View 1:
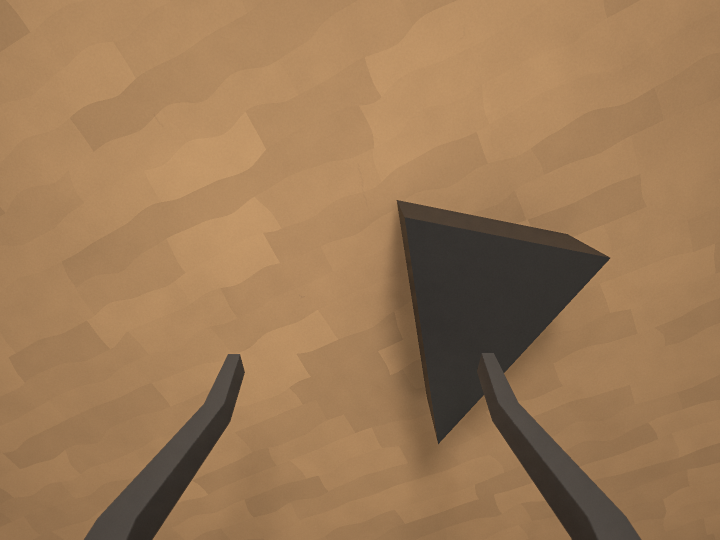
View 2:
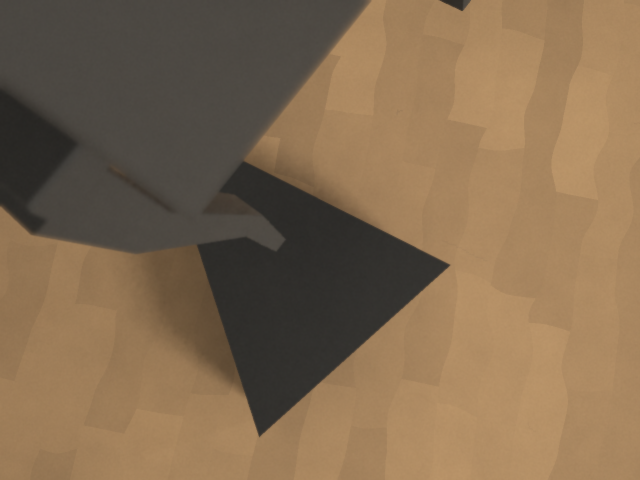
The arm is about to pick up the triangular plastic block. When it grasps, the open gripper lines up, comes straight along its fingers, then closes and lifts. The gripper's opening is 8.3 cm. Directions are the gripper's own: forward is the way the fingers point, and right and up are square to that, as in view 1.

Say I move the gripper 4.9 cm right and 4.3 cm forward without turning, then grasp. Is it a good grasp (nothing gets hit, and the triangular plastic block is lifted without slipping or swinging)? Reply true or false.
true

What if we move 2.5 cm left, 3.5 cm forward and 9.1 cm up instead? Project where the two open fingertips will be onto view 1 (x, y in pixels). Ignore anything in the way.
(129, 56) and (417, 54)

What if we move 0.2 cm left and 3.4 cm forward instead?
(256, 301) and (454, 300)

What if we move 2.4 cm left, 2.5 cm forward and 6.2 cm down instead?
(228, 408) and (396, 407)

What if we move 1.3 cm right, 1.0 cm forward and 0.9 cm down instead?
(285, 358) and (501, 357)

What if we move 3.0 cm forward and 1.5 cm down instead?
(265, 331) and (456, 331)

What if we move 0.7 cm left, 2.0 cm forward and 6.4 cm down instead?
(260, 421) and (431, 420)

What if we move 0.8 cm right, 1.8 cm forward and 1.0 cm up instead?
(271, 306) and (493, 305)

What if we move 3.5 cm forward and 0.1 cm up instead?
(262, 298) and (459, 297)
